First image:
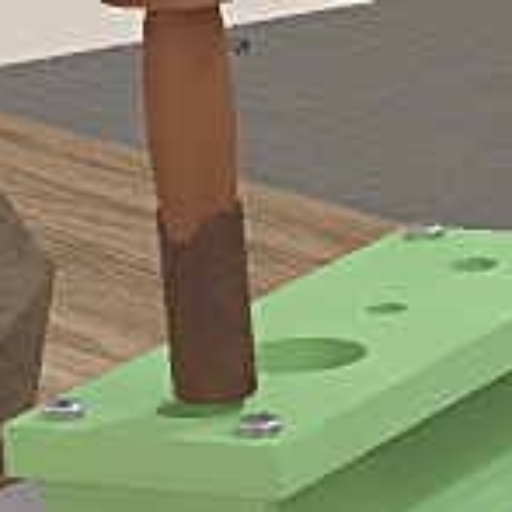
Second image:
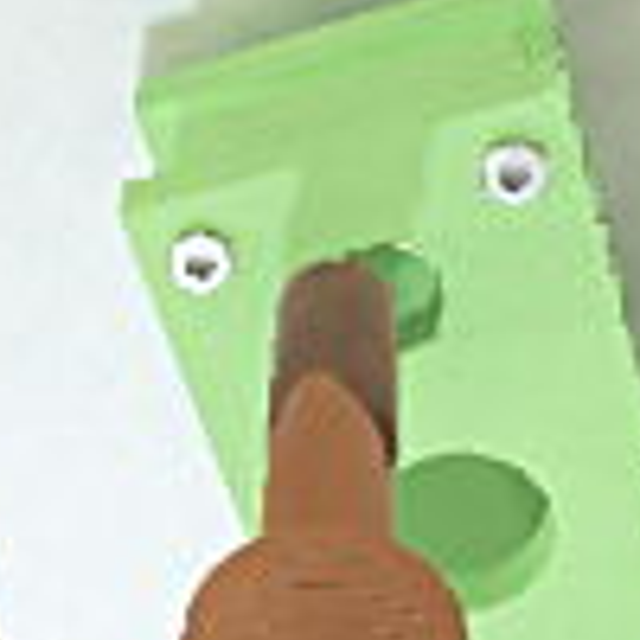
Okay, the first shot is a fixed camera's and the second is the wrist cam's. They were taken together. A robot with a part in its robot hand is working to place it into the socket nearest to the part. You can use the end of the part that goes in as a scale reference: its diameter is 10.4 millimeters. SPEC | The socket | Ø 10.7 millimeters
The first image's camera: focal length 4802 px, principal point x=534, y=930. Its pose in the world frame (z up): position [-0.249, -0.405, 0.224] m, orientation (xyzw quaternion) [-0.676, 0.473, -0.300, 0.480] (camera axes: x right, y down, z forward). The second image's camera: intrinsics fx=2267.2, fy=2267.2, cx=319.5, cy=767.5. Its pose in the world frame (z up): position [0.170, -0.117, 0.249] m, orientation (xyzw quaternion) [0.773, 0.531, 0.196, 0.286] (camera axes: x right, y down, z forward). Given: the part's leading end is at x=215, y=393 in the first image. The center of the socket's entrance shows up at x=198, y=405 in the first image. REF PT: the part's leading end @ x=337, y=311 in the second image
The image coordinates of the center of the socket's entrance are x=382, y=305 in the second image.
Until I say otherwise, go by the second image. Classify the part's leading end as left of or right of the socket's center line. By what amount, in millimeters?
3.9 mm left

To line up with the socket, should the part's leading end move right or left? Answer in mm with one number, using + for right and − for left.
3.9

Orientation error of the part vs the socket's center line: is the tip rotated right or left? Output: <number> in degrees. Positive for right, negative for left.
1
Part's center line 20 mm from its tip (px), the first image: x=201, y=233
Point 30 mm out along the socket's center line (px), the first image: x=180, y=162
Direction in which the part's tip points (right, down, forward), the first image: [0.06, 0.91, 0.40]
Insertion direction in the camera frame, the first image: [0.05, 0.93, 0.36]
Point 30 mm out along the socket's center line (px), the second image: x=390, y=501
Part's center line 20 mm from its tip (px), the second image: x=332, y=430
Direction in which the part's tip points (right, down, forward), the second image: [0.02, -0.62, 0.78]
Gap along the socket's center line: 2.2 mm
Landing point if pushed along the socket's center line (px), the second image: x=337, y=298
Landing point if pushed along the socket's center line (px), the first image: x=216, y=411
